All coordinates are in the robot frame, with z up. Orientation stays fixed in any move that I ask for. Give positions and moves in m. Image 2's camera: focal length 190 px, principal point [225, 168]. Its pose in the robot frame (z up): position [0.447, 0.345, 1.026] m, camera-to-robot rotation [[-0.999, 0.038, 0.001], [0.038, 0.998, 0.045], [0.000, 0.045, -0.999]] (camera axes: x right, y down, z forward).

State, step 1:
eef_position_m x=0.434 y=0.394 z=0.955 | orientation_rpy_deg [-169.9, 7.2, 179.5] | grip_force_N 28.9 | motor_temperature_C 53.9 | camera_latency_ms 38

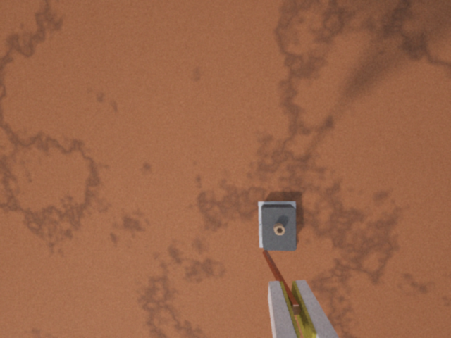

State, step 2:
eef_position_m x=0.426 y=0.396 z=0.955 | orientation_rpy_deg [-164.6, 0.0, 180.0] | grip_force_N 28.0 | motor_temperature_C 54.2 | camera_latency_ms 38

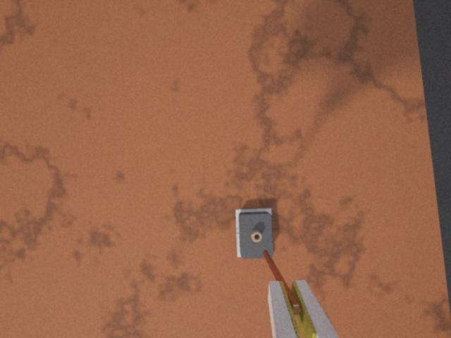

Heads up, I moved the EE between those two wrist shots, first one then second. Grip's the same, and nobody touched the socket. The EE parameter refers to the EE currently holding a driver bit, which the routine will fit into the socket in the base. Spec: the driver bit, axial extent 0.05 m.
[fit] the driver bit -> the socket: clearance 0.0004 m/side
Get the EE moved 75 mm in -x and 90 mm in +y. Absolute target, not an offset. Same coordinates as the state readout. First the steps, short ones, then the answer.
Now at x=0.426 y=0.396 z=0.955
Move by x=-0.075 y=0.090 z=0.000
x: 0.426 - 0.075 = 0.351
y: 0.396 + 0.090 = 0.486
z: 0.955 + 0.000 = 0.955
Final answer: x=0.351 y=0.486 z=0.955
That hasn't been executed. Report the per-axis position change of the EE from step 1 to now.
x=-0.008 y=0.002 z=0.000
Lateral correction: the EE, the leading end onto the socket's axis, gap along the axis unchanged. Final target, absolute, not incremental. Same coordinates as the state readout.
x=0.426 y=0.396 z=0.955
